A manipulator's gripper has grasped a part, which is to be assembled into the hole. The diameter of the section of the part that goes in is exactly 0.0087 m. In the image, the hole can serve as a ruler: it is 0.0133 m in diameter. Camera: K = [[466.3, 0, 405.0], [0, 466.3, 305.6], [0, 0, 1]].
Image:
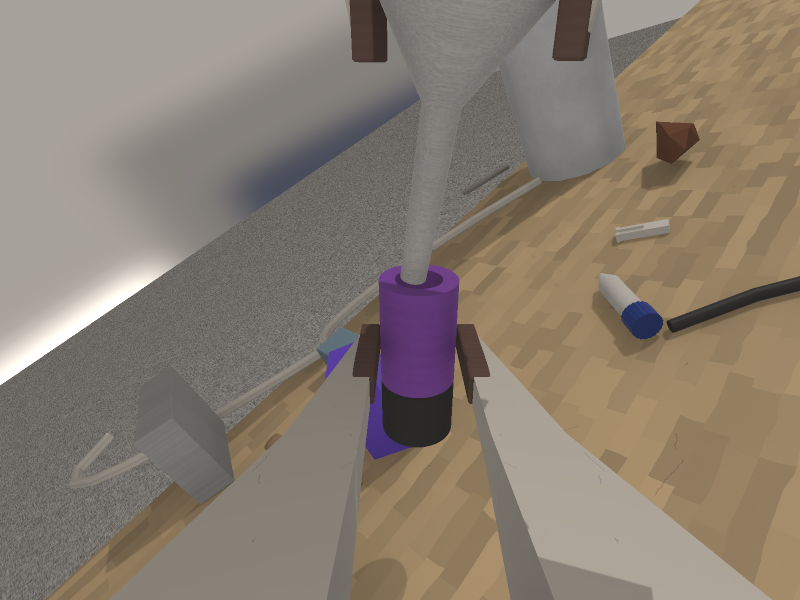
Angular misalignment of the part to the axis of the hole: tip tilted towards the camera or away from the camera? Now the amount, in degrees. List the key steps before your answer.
If it were straight, the part would be seen about 67° from end-on
It's seen about 58° from end-on
Its rear end leans 67 - 58 = 9° towards the camera, so its tip points away from the camera
So: 9° away

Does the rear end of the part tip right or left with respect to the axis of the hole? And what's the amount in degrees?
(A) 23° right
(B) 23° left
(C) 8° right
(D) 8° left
C

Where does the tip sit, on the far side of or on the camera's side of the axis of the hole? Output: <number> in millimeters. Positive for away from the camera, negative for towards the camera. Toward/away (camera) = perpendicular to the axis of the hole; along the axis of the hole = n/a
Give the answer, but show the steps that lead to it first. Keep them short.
Tip at (413, 277), hole at (418, 278)
Gap along the axis ≈ 0.9 mm
Pushed straight in, it lands at (413, 280)
Its miss has a component of 1.7 px towards the camera
Scale that way ≈ 1.47 px/mm
Offset = 1.7 / 1.47 = 1.2 mm
So: -1.2

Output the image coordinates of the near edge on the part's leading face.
(412, 284)

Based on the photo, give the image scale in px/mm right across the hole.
3.7

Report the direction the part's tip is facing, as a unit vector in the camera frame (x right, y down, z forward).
[-0.13, 0.80, 0.58]

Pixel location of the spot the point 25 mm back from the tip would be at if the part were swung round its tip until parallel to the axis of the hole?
(413, 183)
